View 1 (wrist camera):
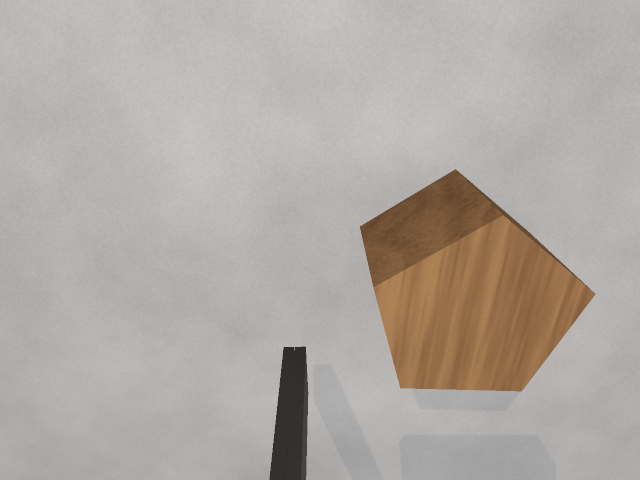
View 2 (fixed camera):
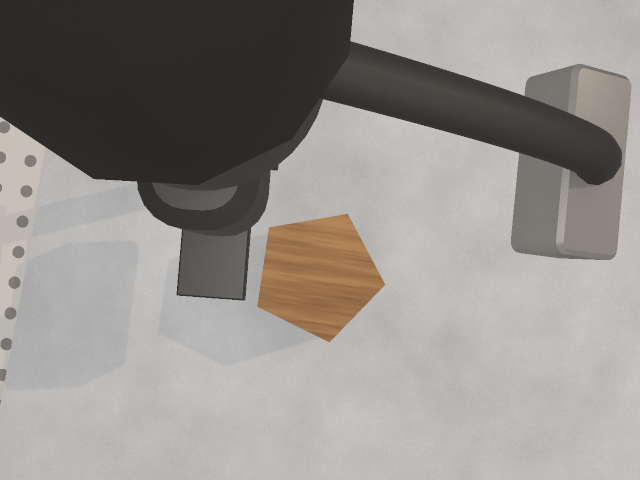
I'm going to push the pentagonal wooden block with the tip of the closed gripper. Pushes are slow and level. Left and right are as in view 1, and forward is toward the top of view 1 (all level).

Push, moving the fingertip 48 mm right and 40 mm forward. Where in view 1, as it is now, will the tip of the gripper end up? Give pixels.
[457, 263]

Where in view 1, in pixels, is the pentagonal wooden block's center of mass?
[456, 282]

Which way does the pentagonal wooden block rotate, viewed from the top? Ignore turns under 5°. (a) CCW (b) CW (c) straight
b

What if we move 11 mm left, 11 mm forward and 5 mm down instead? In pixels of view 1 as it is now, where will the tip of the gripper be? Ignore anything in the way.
[262, 334]
